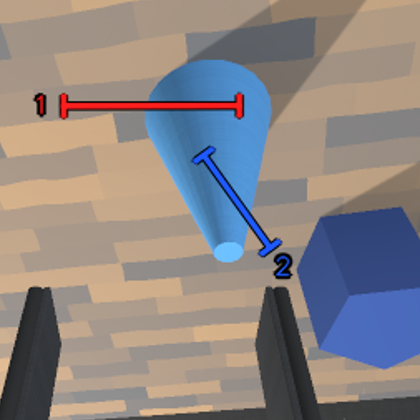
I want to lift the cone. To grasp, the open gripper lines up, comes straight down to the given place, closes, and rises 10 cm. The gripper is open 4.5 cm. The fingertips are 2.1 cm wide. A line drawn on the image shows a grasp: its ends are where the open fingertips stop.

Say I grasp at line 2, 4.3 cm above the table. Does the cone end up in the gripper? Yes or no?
Yes
